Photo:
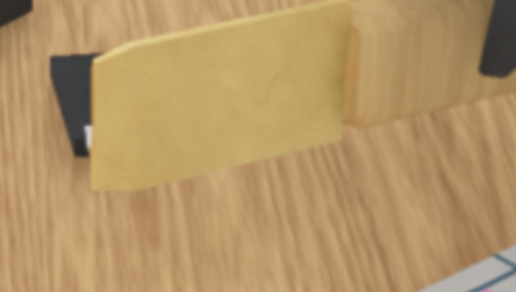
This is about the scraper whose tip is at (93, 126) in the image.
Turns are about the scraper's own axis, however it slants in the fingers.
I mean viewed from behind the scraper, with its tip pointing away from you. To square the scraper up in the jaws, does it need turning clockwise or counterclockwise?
Counterclockwise
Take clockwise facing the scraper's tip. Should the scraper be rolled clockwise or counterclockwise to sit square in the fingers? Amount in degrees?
Clockwise, 6°
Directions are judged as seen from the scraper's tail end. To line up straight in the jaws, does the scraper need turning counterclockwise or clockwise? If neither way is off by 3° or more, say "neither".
Counterclockwise
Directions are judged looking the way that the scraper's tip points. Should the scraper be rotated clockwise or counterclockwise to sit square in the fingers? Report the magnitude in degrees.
Counterclockwise, 6°
